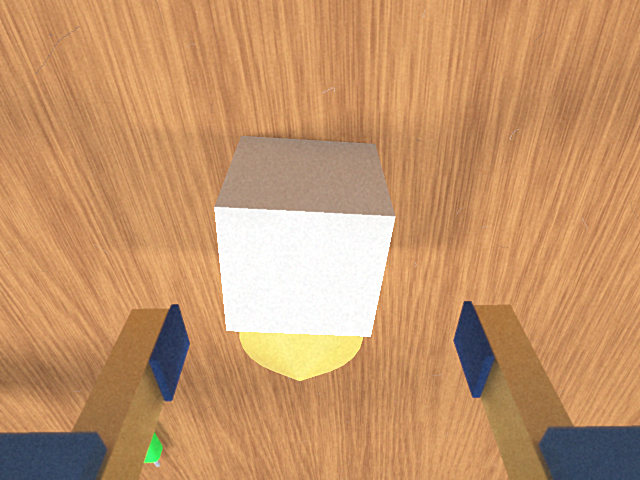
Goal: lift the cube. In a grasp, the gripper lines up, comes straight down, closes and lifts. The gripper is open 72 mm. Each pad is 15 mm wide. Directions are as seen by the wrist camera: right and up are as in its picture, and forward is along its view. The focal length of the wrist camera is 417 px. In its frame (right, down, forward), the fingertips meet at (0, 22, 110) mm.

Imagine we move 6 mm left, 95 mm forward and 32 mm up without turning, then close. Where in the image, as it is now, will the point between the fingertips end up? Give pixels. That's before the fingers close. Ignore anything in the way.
(307, 219)

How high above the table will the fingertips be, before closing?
19 mm

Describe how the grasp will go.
It's held firmly, and lifts cleanly.
